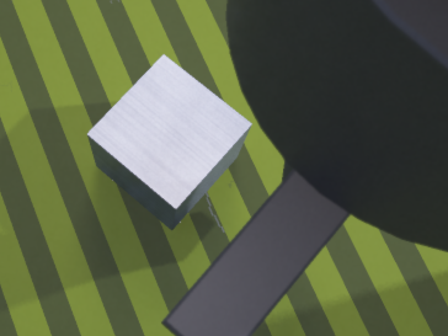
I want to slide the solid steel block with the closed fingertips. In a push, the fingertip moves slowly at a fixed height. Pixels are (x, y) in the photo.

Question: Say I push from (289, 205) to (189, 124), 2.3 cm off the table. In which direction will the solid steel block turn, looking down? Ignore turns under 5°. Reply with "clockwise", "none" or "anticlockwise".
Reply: anticlockwise
